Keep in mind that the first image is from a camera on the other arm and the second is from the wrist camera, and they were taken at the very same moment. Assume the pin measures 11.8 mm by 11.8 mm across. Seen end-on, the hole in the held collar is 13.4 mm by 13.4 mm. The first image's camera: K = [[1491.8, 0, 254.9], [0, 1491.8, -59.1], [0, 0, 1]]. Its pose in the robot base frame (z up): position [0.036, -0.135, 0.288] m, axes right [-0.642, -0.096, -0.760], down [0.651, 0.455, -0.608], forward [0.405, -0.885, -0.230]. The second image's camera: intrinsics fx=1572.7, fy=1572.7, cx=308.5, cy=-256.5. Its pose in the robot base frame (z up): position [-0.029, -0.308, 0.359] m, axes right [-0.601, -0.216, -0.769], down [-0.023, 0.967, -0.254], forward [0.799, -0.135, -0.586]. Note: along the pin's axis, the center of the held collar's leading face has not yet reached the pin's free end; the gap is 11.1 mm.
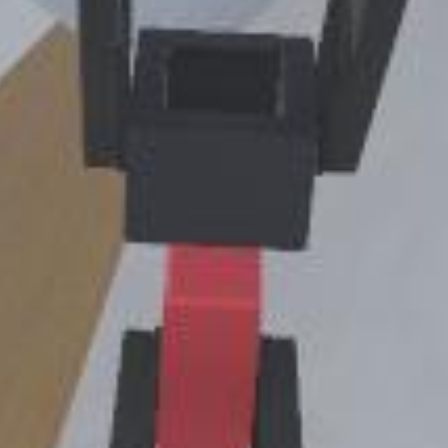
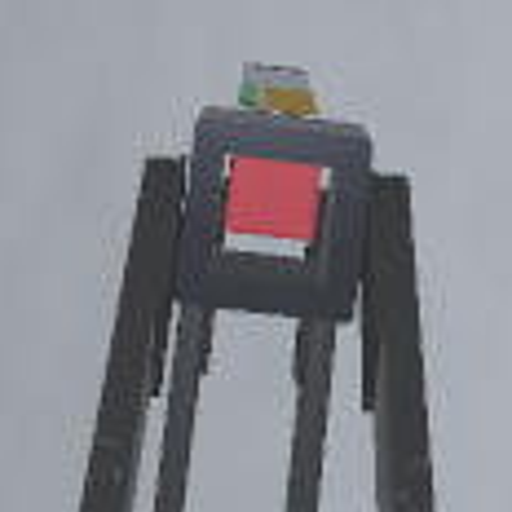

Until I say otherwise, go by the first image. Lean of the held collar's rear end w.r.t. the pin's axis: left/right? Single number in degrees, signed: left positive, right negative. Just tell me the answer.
0

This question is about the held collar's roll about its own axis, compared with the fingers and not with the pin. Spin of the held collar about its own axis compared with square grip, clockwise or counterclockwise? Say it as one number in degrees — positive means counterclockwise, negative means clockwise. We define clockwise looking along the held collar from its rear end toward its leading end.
-2

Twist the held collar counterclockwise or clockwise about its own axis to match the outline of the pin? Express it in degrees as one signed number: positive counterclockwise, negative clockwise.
0

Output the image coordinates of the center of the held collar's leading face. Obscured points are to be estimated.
x=217, y=192

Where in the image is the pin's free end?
x=213, y=269

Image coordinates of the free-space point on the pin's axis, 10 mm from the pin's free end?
x=218, y=203

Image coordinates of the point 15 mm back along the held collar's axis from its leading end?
x=224, y=86

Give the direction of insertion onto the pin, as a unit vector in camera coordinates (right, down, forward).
[-0.06, 0.88, 0.46]

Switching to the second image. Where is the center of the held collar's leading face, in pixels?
x=273, y=199

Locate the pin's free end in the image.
x=274, y=192

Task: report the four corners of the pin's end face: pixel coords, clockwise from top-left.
x=240, y=148, x=316, y=157, x=307, y=236, x=231, y=227

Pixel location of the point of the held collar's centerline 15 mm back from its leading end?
x=274, y=219

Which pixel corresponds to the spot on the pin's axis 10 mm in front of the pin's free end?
x=274, y=204

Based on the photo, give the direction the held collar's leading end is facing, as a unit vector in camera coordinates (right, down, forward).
[-0.03, 0.13, 0.99]

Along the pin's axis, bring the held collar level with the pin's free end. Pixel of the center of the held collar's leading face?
x=273, y=186

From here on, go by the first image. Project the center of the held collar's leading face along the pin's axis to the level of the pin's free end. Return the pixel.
x=212, y=265
